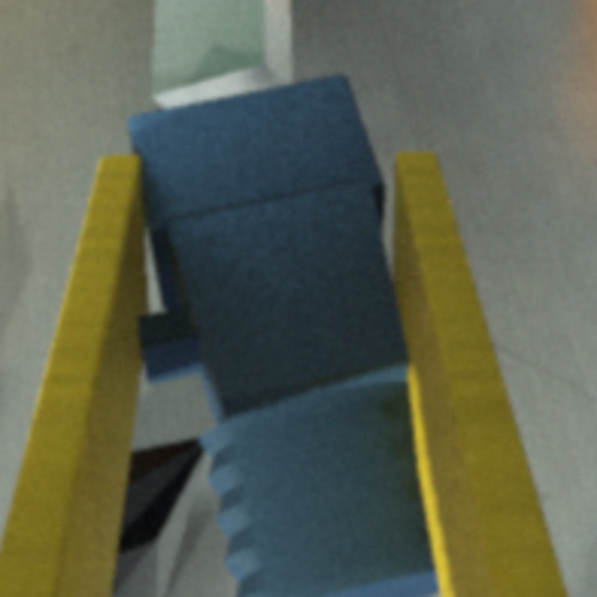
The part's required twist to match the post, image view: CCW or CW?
CCW
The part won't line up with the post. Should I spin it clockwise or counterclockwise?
Spin it 27° counterclockwise.
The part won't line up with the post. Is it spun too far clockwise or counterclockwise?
It's spun 27° too far clockwise.
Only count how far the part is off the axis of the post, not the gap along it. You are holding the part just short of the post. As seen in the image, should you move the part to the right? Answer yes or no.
No
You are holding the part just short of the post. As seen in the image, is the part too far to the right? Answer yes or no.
Yes
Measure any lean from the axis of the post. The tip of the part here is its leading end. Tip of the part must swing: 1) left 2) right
2
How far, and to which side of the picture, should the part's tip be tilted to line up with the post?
12° to the right
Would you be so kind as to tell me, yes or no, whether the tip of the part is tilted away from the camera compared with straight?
Yes
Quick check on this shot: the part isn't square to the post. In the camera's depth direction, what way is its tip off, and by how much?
Away from the camera, 7°
